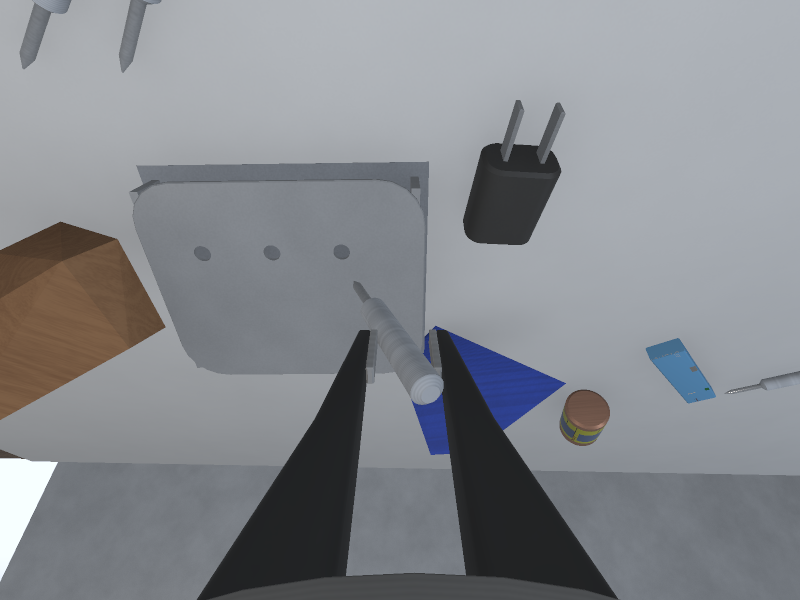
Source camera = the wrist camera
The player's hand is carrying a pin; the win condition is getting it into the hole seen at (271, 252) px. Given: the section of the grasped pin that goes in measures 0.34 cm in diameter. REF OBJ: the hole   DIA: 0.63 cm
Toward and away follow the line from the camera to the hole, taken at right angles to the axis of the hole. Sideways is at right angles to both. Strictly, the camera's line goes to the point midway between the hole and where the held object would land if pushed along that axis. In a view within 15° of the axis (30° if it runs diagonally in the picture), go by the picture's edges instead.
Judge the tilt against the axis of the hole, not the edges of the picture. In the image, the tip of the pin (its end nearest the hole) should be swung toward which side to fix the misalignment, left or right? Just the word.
right
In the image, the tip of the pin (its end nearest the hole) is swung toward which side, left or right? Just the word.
left
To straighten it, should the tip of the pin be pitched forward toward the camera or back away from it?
The tip should be pitched forward toward the camera.
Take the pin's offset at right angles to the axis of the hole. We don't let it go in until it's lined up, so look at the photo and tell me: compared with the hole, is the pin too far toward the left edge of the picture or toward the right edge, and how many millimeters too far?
Toward the right edge, 32.4 mm
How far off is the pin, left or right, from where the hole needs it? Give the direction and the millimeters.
32.4 mm right
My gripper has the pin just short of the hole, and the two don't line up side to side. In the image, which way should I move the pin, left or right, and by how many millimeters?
Left, 32.4 mm
